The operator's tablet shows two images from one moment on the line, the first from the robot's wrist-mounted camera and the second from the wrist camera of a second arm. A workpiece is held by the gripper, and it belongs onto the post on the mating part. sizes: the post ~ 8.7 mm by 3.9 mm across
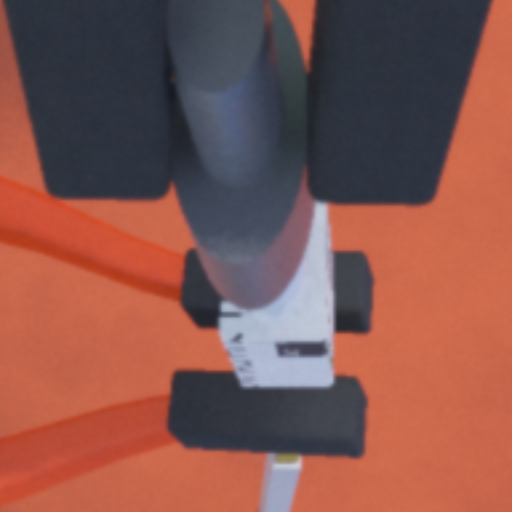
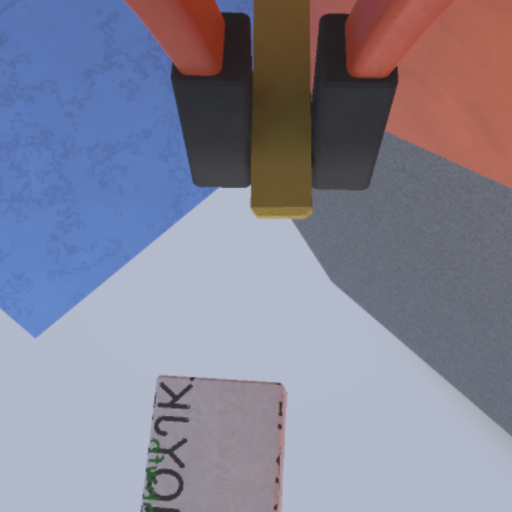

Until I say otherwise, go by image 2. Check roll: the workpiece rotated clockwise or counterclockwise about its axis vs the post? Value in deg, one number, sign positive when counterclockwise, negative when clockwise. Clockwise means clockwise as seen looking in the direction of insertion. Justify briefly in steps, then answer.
Across its leading end, its midline runs from [165, 379] to [285, 386]
Matched to the post, that would run from [165, 379] to [285, 386]
So it's rolled about 0°
Answer: 0
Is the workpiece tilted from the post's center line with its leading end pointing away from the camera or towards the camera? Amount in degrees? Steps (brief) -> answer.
If it were straight, the workpiece would be seen about 90° from end-on
It's seen about 85° from end-on
Its back end leans 90 - 85 = 5° towards the camera, so its leading end points away from the camera
Answer: Away, 5°
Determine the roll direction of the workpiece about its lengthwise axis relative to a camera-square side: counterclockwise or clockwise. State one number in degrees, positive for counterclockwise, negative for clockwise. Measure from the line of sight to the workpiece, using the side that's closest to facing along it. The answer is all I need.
8
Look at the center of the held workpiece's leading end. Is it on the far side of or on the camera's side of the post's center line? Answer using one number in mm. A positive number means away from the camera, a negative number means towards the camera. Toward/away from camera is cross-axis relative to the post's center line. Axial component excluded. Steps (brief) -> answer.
Image 2: leading end at [224, 383], post at [281, 217]
Image 1: leading end at [286, 321], post at [310, 323]
Let g be the gap along the axis, d the offset away from image 2's camera, and s the offset to the right in image 2
s ≈ -7.4 mm
In image 2 it looks 21.2 mm out along the axis: 0.97 g + 0.24 d + 0.01 s = 21.2
In image 1 it looks -2.7 mm across the axis (right is positive): 1.0 d - 0.09 s = -2.7
Solving: g = 22.8 mm, d = -3.4 mm
Answer: -3.4
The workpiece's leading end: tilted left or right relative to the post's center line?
Right
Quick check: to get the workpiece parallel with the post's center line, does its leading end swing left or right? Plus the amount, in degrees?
Left, 3°
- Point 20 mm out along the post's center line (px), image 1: [320, 273]
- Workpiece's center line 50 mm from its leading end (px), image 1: [250, 165]
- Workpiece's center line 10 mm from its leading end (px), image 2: [217, 467]
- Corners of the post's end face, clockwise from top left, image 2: [257, 215], [305, 215], [305, 218], [259, 219]
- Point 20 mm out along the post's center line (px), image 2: [281, 362]
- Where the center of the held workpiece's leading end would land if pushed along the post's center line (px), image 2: [229, 210]
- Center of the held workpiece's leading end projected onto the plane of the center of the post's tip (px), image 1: [278, 373]
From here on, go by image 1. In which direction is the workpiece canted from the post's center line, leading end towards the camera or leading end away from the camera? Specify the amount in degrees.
Away, 4°
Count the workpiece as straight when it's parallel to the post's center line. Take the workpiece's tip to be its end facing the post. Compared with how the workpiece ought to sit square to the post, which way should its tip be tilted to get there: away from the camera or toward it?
Toward it
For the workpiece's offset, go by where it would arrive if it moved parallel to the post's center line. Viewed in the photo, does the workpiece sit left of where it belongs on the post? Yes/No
Yes
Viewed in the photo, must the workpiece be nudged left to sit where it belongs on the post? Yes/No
No
